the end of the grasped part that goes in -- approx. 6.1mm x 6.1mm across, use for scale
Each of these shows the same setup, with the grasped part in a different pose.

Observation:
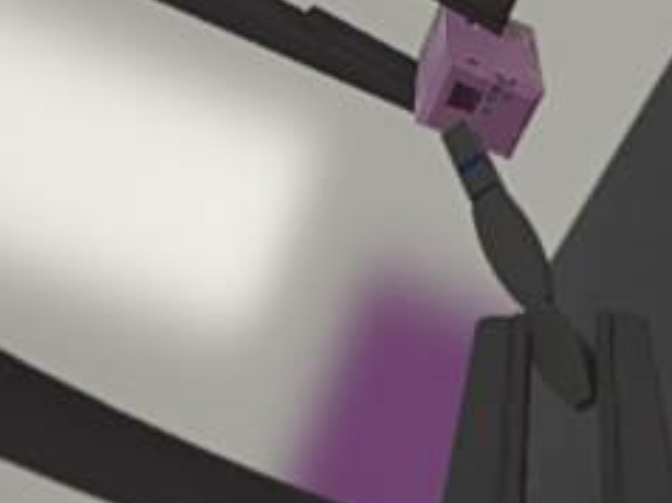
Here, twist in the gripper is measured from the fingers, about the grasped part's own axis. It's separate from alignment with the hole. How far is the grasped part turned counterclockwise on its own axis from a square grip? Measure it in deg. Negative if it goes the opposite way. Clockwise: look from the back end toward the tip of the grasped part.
28

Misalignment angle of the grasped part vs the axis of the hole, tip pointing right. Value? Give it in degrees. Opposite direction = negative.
-16

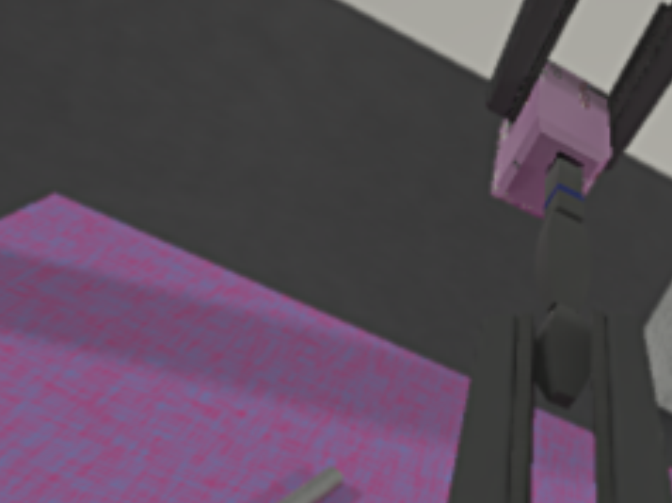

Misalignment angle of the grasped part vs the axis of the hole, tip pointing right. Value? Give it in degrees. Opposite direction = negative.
0

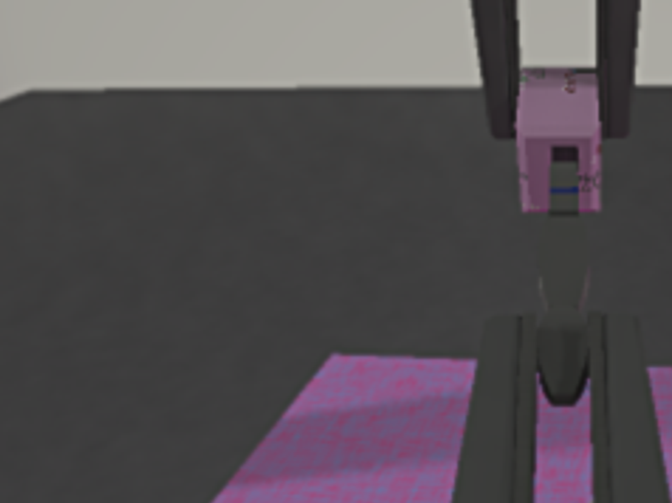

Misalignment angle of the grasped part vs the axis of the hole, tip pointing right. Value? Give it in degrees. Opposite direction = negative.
0

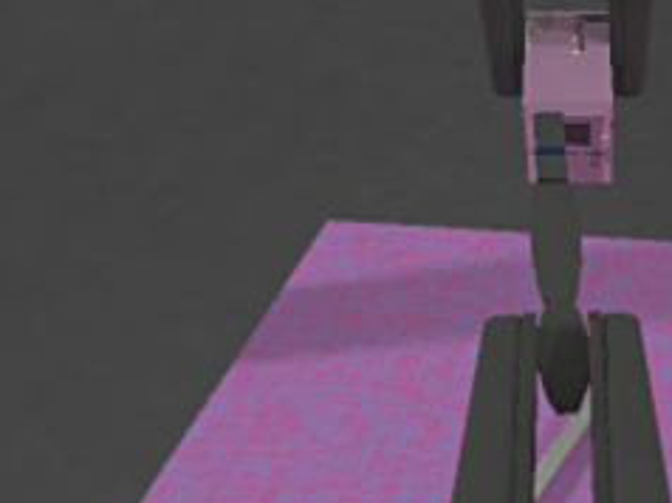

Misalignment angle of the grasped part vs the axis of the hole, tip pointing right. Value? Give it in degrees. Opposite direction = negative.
-3

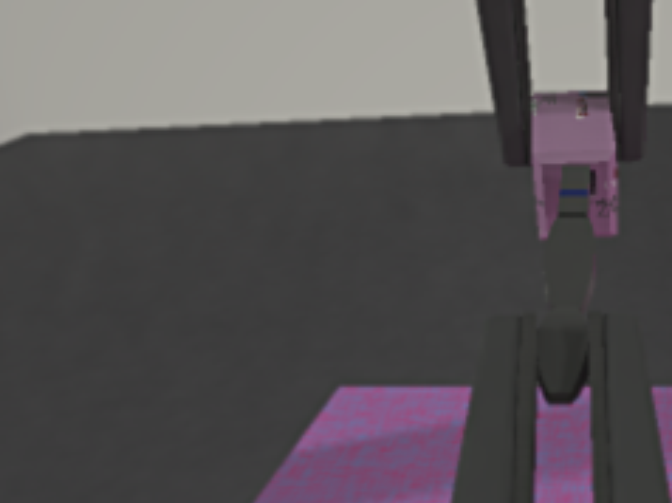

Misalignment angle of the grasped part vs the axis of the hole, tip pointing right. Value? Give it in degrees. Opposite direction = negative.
4

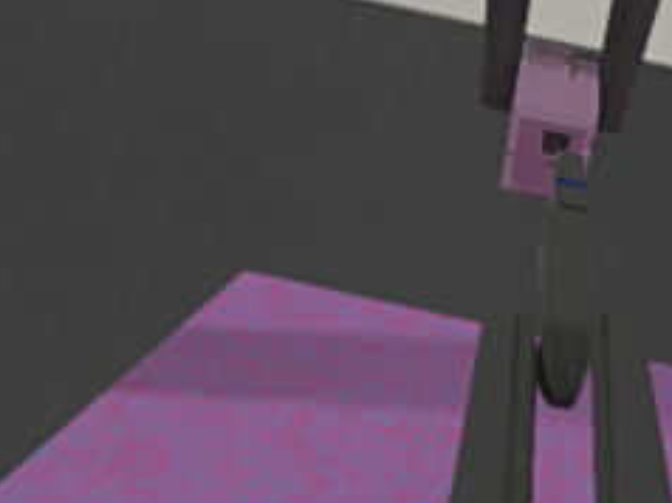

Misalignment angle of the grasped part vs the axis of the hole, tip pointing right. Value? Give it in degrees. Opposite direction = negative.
-1

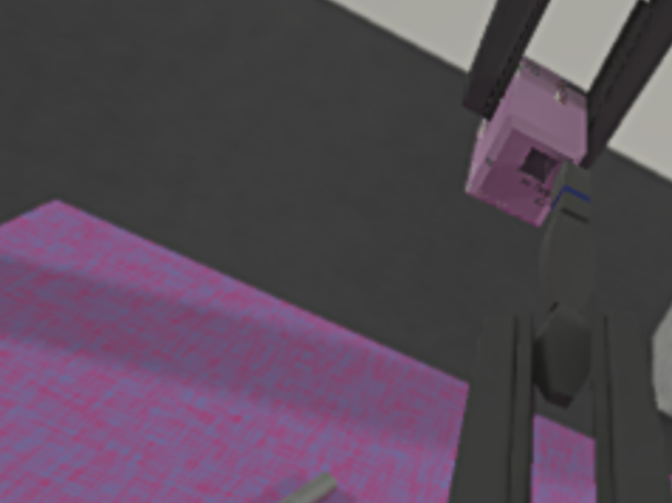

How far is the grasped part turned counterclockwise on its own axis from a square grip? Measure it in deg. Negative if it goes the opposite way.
-29

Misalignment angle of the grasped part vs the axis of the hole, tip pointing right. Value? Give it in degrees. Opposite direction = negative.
1

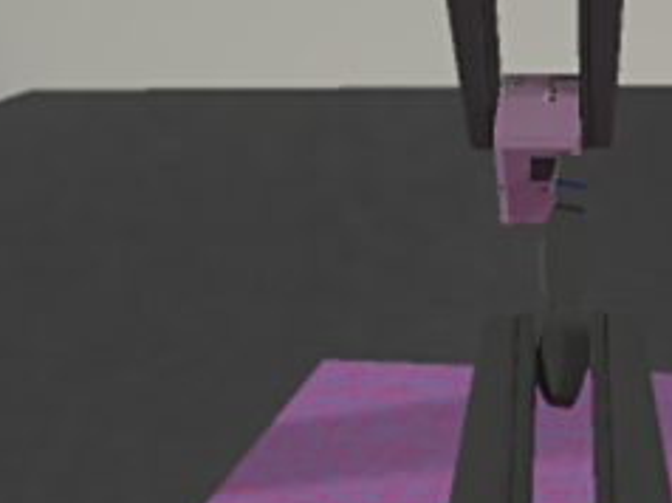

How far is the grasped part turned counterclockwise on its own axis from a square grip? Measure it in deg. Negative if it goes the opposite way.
-14

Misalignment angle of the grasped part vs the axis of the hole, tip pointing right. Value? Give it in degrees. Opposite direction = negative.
1
